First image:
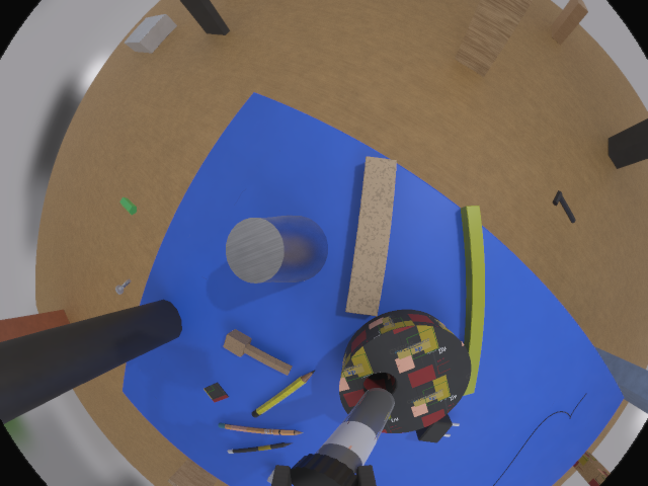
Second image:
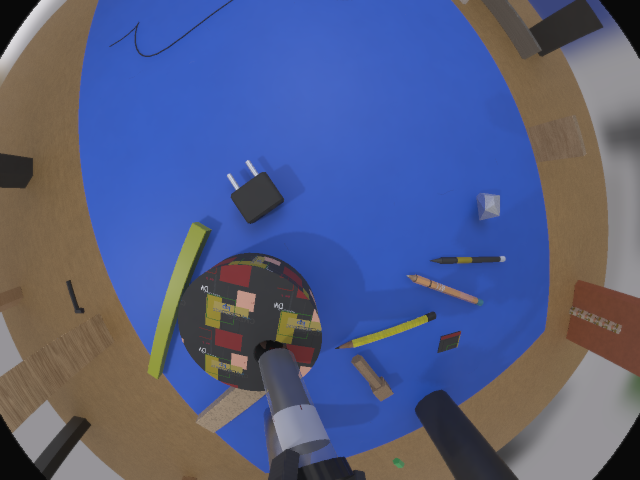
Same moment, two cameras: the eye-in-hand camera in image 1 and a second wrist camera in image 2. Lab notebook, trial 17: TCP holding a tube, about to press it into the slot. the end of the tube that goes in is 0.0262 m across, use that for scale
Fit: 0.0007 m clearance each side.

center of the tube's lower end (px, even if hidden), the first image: (378, 400)
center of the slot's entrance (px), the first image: (379, 386)
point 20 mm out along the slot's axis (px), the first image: (381, 400)
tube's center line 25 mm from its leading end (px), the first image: (368, 418)
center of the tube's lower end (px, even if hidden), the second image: (276, 359)
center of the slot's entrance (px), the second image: (271, 355)
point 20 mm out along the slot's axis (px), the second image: (269, 371)
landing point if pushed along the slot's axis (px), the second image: (277, 350)
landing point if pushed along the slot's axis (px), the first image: (377, 392)
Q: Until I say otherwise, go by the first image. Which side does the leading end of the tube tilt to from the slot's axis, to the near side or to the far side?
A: far side
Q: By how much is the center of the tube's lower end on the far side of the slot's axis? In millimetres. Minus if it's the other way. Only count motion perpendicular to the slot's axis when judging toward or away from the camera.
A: 6
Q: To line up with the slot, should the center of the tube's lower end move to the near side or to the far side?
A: near side
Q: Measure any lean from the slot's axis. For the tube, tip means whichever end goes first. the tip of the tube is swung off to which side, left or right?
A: right
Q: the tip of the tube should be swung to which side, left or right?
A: left
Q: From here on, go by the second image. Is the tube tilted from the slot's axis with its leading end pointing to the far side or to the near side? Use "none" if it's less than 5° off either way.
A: near side
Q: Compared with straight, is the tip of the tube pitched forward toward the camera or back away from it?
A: The tip is pitched forward toward the camera.
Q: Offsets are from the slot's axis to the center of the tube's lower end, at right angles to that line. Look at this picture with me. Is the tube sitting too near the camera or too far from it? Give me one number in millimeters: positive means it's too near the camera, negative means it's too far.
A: +6 mm
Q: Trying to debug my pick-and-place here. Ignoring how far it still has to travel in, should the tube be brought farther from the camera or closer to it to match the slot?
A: Farther
